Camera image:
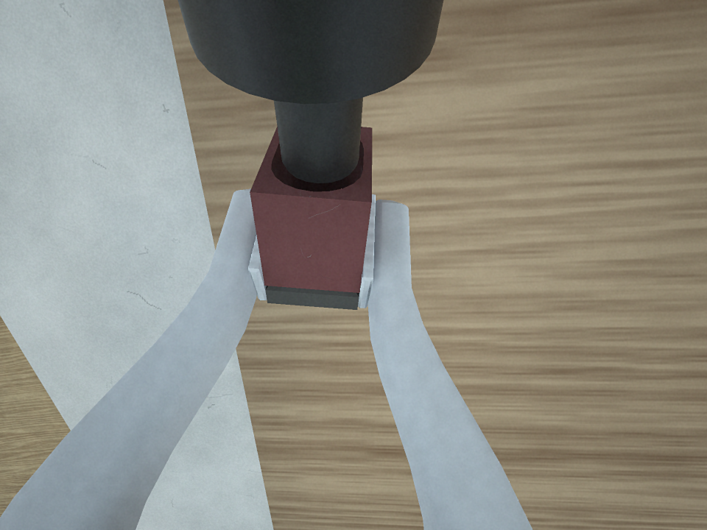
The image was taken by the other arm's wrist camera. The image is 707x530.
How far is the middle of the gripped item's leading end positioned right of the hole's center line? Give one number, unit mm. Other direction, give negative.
0
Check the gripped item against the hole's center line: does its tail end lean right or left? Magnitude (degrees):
2.1° left
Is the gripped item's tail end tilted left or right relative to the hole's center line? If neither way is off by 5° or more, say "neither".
neither
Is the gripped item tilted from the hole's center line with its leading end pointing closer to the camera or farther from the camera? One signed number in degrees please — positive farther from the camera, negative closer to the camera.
7.2
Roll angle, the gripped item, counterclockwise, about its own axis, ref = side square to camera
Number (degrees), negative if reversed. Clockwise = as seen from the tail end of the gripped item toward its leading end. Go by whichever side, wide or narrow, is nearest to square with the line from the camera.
-3.9
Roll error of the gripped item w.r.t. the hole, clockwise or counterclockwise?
Counterclockwise
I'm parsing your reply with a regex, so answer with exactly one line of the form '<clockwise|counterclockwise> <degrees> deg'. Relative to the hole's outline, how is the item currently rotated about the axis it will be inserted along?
counterclockwise 3.0 deg
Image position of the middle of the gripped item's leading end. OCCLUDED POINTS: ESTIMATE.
[321, 147]
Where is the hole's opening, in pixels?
[319, 155]
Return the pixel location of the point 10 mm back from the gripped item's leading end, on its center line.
[319, 77]
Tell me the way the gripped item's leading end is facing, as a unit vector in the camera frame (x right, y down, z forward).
[-0.04, 0.60, 0.80]
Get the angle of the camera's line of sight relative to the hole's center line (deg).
60.7
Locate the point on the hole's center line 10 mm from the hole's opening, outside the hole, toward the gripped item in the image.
[320, 84]
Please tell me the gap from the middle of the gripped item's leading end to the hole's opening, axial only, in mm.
1
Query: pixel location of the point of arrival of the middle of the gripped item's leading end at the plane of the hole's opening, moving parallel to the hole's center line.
[321, 155]
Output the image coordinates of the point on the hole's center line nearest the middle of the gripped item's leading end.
[319, 147]
